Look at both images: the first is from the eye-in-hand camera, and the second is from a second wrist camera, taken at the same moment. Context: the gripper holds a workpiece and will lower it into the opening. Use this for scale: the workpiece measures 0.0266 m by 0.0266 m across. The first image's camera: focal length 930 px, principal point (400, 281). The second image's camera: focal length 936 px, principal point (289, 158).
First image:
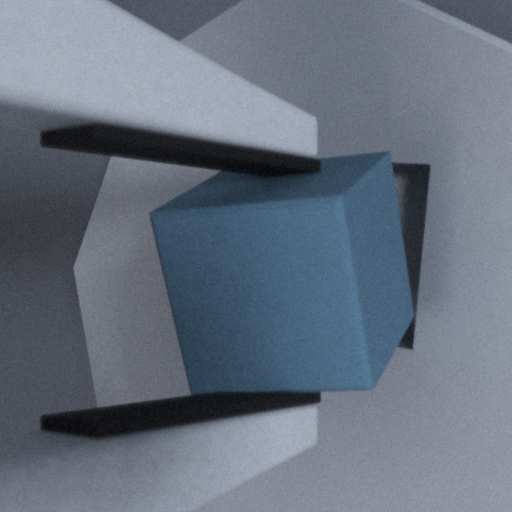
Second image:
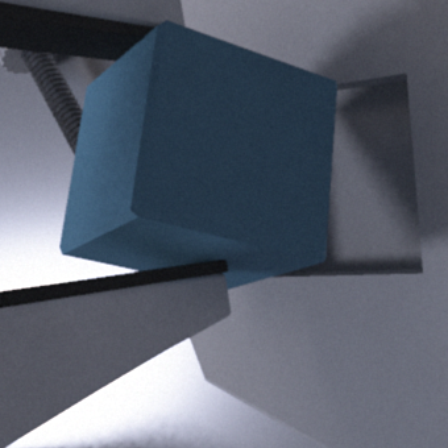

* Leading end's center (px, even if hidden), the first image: (322, 240)
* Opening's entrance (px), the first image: (349, 249)
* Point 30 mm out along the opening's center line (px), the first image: (218, 242)
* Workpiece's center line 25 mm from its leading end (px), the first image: (268, 295)
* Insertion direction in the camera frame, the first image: [0.58, 0.00, 0.81]
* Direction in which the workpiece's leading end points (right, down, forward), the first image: [0.21, -0.33, 0.92]
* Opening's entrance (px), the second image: (329, 180)
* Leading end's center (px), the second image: (283, 191)
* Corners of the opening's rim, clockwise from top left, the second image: (247, 98), (406, 72), (423, 273), (260, 277)
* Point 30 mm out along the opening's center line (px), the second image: (207, 184)
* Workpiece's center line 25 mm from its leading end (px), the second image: (129, 148)
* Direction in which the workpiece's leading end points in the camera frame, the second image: [0.84, 0.25, 0.48]
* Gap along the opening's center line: 9.6 mm
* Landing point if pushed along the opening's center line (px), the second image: (318, 189)
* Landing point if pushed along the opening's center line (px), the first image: (360, 242)

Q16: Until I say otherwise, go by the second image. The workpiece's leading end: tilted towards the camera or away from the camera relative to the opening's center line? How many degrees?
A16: Towards, 25.0°

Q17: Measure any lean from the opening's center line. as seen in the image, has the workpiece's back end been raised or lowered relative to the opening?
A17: it's been raised.

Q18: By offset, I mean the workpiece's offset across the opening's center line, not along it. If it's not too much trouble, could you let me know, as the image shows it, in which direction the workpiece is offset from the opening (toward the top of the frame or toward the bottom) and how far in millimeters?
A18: Toward the bottom of the frame, 1.4 mm

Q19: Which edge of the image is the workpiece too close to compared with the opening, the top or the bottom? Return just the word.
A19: bottom

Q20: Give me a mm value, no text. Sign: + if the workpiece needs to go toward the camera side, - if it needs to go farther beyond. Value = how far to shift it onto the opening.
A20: 2.1

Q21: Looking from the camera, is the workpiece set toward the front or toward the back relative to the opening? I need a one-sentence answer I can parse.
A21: It is set toward the back.

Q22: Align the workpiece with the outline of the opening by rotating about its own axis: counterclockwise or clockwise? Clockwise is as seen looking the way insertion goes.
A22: Clockwise

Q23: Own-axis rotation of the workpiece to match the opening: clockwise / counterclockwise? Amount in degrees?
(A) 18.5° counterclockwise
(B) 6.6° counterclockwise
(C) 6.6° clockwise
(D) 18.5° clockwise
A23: C

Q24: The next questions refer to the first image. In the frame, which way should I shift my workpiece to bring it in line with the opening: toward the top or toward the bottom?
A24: bottom

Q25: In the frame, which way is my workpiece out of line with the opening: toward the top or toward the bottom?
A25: top

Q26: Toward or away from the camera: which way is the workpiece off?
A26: Toward the camera

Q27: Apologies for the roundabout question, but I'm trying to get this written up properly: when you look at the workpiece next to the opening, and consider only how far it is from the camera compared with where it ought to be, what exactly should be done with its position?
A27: Move it farther from the camera

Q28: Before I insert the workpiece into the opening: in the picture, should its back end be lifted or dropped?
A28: Lifted

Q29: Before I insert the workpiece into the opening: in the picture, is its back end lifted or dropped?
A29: Dropped
